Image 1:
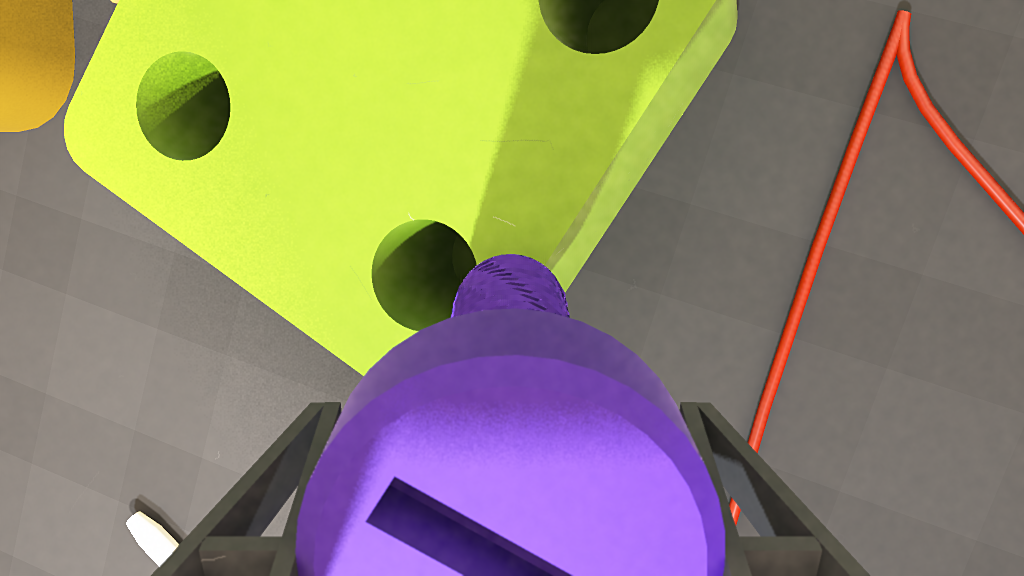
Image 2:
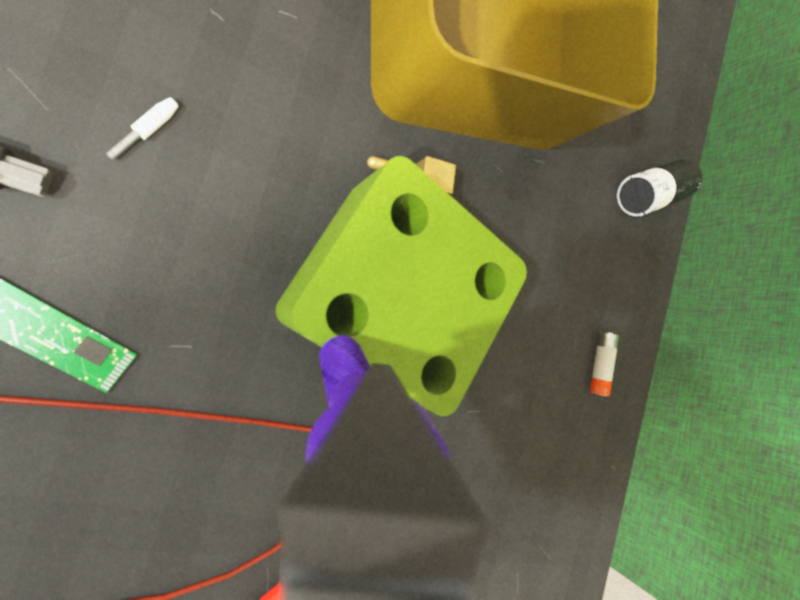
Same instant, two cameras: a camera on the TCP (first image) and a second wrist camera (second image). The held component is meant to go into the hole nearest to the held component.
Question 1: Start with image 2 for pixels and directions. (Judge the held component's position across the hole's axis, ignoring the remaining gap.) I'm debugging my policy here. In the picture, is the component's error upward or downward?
Downward
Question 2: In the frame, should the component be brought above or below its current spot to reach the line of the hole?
Above
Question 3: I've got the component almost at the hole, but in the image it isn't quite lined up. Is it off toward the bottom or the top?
bottom
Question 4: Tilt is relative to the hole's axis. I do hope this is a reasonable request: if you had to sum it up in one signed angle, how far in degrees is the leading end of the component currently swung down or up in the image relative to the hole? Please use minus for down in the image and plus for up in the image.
+16.5°
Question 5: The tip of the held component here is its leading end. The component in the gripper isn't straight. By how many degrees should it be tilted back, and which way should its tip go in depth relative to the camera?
3.1°, tip toward the camera
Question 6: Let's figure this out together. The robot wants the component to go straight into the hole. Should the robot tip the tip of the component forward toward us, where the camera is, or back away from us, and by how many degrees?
Forward toward us, 3.1 degrees.
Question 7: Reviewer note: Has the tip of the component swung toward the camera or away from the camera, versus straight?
The tip has swung 3.1° away from the camera.
